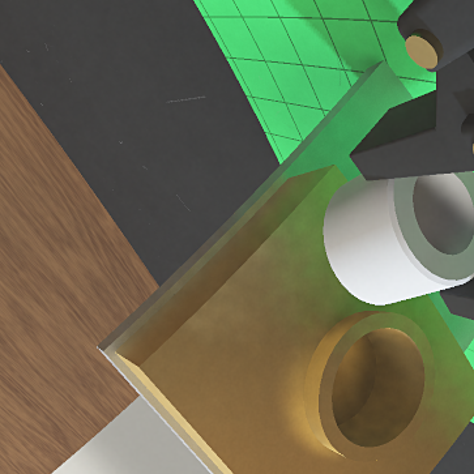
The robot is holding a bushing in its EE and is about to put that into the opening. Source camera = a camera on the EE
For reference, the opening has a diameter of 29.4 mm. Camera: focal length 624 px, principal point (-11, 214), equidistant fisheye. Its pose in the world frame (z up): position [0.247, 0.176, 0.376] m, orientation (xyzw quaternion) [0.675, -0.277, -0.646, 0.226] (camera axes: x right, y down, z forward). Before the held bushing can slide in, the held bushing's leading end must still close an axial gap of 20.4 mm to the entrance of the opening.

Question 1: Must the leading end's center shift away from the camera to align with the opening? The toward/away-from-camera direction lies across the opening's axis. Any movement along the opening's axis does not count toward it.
Yes

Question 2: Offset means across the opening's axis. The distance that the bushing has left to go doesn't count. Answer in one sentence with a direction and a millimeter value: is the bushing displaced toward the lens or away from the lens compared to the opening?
It is displaced 23 mm toward the lens.

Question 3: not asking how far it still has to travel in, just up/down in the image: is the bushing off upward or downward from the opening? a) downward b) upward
b

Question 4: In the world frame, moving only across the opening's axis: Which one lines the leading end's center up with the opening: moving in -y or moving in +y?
-y

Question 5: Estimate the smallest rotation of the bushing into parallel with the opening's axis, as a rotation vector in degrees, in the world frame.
[0, -9, -7]

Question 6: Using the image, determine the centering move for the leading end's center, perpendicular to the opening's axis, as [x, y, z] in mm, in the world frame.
[0.0, -37.7, 10.3]

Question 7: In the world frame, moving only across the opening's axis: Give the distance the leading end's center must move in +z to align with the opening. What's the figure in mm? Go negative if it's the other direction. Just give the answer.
10

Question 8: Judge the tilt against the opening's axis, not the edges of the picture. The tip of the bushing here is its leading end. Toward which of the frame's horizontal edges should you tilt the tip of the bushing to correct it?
Toward the top edge

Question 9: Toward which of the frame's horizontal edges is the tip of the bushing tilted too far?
Toward the bottom edge

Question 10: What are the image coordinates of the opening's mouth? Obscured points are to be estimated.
(380, 388)

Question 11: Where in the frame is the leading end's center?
(375, 240)

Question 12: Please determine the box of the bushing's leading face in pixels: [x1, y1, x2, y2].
[323, 178, 421, 304]

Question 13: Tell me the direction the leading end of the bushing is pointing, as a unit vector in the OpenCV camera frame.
[-0.04, 0.27, 0.96]

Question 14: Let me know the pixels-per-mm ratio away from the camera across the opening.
3.1

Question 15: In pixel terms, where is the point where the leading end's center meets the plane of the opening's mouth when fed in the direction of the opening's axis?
(324, 244)

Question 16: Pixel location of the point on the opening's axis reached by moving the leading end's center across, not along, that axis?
(432, 403)

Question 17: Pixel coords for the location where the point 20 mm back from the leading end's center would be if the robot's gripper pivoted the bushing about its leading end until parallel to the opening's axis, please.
(438, 234)
